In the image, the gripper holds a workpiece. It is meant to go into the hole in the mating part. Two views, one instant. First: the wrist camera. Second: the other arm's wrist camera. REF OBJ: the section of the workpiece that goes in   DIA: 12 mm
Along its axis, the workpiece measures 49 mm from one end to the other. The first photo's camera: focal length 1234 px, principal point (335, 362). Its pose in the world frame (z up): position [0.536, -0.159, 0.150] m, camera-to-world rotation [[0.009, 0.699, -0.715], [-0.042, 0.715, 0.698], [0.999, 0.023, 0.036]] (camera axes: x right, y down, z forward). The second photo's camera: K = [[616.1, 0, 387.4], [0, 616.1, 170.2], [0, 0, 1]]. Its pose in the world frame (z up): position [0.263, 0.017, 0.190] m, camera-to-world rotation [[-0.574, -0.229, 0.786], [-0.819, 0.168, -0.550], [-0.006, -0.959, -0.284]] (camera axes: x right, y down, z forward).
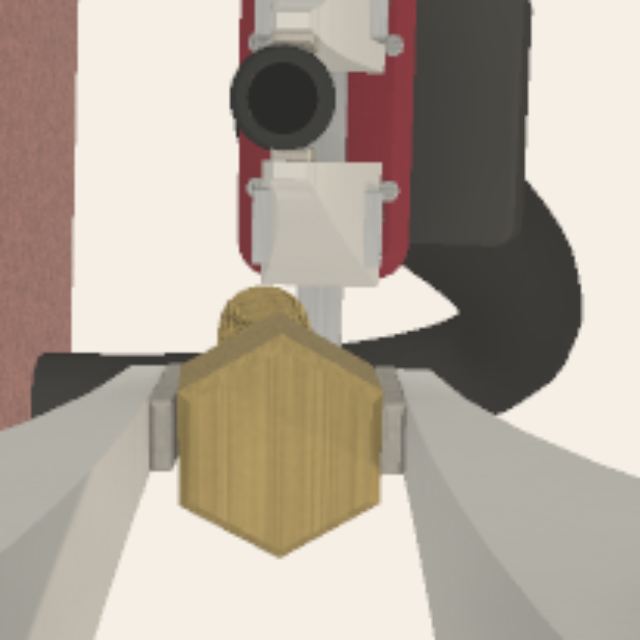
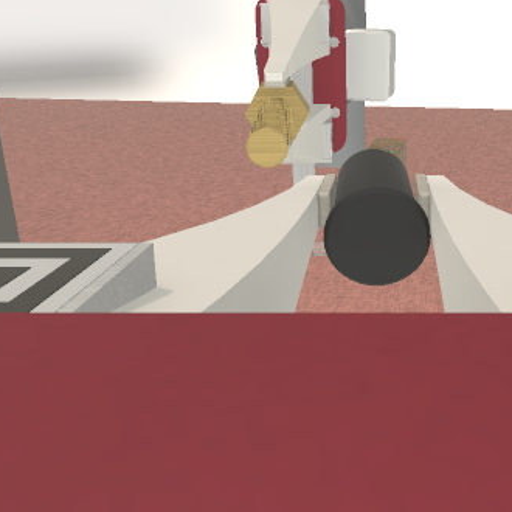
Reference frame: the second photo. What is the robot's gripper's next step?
Swing the workpiece's rear end 3 deg right, pivoting on its tip. Shift the workpiece 27 mm right and 10 mm to the near side. Then slide it straight in.

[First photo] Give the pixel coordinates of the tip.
(263, 329)

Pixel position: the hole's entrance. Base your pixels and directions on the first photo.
(285, 98)

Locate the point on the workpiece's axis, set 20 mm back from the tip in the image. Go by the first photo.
(269, 369)

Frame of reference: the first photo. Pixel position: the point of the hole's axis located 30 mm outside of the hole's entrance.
(288, 98)

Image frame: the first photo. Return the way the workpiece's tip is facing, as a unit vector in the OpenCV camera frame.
[-0.09, -0.25, 0.96]

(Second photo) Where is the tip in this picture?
(266, 148)

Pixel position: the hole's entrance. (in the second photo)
(373, 182)

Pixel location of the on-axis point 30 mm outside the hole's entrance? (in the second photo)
(370, 146)

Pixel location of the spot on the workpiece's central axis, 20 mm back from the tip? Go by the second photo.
(272, 128)

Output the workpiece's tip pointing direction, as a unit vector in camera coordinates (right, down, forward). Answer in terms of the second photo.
[0.09, 0.34, -0.94]

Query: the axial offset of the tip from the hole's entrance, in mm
39 mm

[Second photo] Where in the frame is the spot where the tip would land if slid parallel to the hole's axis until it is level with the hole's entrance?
(242, 197)

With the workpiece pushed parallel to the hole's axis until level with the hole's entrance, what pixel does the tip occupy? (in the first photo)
(263, 283)

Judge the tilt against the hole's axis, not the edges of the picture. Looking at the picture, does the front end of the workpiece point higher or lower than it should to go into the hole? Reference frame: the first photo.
higher
